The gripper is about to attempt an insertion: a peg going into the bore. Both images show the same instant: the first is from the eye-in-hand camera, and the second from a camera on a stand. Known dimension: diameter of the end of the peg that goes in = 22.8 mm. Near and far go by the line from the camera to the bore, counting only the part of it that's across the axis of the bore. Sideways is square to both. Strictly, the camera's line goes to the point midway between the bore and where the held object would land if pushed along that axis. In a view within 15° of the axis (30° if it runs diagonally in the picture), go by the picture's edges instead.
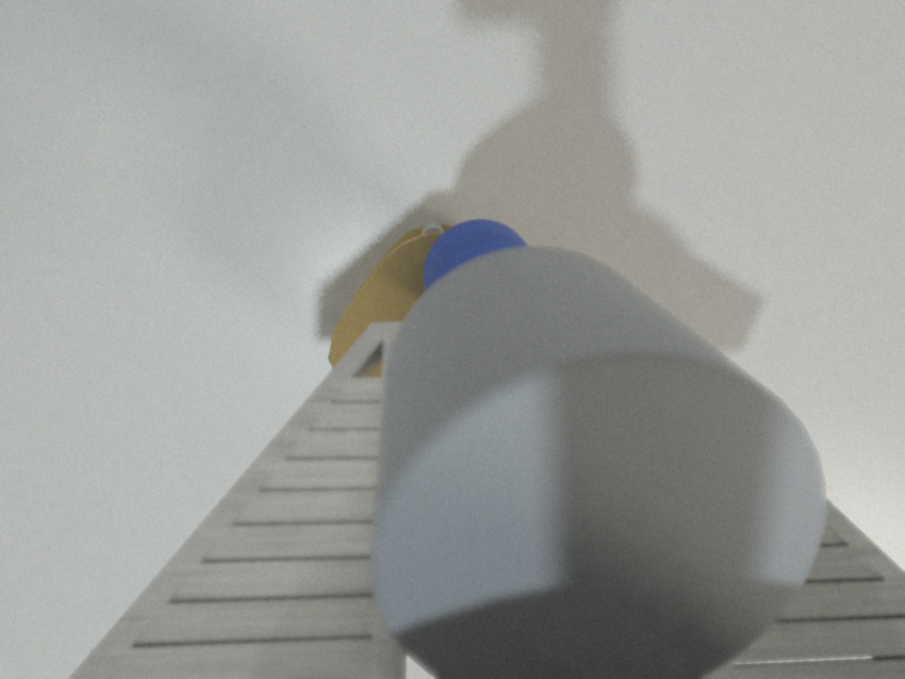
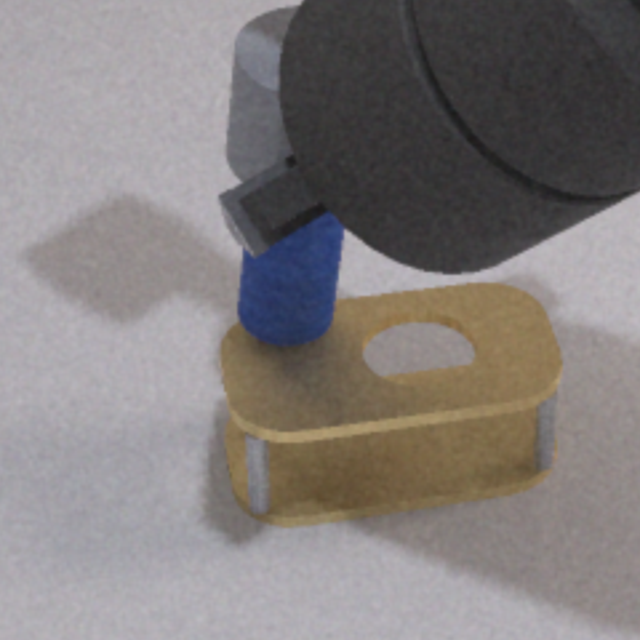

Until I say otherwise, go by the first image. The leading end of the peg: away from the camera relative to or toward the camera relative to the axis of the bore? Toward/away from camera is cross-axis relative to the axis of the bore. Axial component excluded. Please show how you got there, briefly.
The first image: leading end at [478, 274], bore at [529, 411]
The second image: leading end at [285, 312], bore at [419, 347]
Let g be the gap along the axis, d the offset away from the first image's camera, and s the offset to the right in the first image
s ≈ 3.2 mm
In the first image it looks -29.5 mm out along the axis: 0.43 g + 0.9 d - 0.03 s = -29.5
In the second image it looks 8.6 mm out along the axis: 0.76 g - 0.15 d + 0.64 s = 8.6
Solving: g = 2.0 mm, d = -33.6 mm
Answer: Toward

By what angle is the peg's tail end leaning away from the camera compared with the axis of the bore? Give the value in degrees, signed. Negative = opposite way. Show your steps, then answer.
If it were straight, the peg would be seen about 11° from end-on
It's seen about 18° from end-on
Its tail end leans 18 - 11 = 7° away from the camera, so its leading end points toward the camera
Answer: 7

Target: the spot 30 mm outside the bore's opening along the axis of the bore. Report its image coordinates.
[560, 480]

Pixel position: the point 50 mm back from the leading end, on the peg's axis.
[527, 388]

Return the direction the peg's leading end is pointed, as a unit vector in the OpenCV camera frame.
[-0.08, -0.39, 0.92]

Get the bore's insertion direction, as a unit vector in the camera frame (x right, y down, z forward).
[-0.05, -0.27, 0.96]

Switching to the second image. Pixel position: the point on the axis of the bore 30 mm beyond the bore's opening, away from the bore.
[420, 248]

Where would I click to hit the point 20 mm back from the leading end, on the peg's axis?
[292, 249]

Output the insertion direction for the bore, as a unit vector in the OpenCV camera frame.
[-0.07, 0.83, 0.55]

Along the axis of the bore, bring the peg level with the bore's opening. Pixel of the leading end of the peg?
[285, 318]

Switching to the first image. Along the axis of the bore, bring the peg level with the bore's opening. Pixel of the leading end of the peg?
[477, 273]
